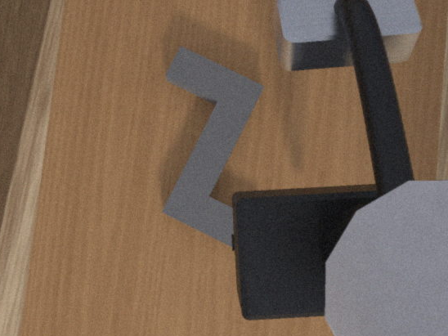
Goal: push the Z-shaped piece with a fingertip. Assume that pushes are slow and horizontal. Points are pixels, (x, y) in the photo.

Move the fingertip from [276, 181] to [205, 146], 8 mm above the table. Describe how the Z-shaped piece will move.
It slides along with almost no turn.

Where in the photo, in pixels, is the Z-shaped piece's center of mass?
[213, 149]
